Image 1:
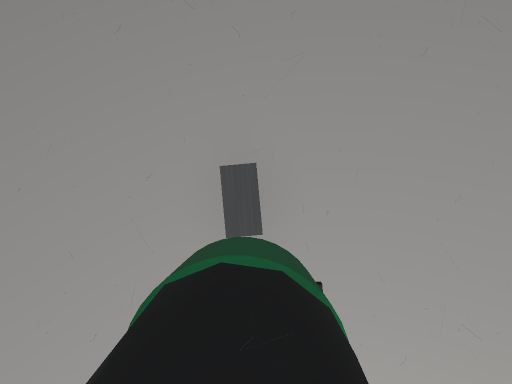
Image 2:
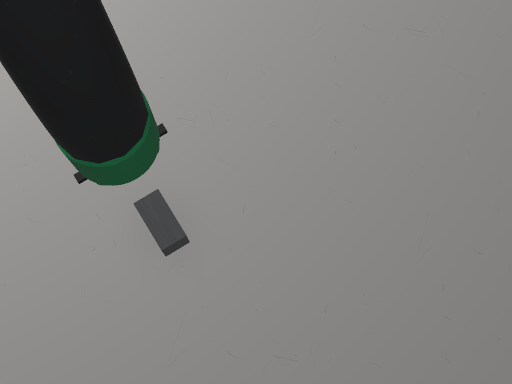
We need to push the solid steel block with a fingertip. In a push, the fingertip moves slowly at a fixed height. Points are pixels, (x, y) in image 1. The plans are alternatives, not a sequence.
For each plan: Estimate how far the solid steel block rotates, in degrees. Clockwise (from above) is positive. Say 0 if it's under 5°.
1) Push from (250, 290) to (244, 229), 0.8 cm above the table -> 0
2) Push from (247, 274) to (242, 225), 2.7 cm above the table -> 0
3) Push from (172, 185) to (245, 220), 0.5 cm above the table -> -37
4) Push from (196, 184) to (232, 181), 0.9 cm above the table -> 22
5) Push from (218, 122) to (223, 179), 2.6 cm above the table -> -6
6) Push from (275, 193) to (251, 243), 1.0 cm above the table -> 20
